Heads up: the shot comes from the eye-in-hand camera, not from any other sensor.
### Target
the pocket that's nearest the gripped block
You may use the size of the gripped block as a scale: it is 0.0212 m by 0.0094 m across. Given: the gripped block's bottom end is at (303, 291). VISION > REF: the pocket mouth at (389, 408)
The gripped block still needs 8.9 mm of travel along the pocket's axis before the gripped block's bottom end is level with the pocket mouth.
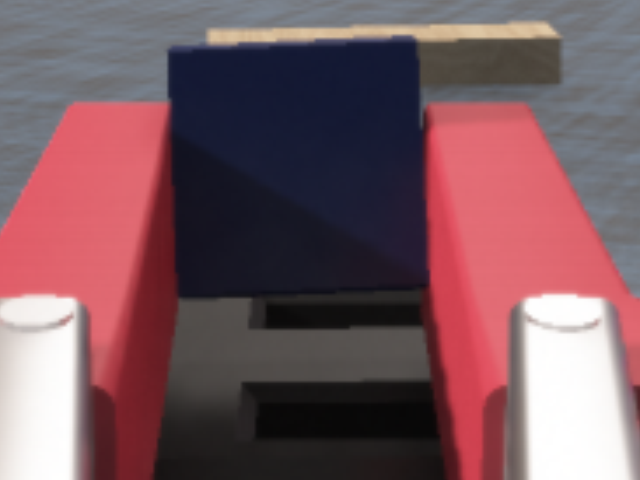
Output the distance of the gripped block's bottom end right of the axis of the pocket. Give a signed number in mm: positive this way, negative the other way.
-7.2
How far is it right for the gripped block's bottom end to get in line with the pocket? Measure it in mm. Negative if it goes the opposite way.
+7.2
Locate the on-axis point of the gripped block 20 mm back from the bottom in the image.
(293, 59)
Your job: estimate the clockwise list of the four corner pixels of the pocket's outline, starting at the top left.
(257, 387), (518, 385), (531, 431), (252, 434)
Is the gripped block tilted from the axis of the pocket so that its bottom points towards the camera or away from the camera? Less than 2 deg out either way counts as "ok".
towards
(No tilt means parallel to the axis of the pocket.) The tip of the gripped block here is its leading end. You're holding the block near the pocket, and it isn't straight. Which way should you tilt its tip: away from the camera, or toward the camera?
away
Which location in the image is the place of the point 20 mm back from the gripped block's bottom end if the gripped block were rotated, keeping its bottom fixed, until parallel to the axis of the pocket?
(300, 63)
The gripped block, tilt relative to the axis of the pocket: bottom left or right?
right
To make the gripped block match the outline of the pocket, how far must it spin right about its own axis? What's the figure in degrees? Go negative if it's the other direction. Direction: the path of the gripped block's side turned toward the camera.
-1
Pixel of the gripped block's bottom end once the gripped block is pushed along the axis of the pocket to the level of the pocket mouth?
(305, 390)
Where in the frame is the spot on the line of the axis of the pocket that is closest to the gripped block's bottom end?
(389, 307)
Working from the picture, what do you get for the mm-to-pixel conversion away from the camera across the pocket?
4.3
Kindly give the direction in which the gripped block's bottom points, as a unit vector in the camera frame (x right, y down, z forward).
[0.04, 1.00, -0.08]
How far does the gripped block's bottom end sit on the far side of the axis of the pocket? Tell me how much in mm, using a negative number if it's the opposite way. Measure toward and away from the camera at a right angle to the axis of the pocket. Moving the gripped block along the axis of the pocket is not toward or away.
+4.6
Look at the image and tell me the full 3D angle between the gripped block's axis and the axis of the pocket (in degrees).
14 deg
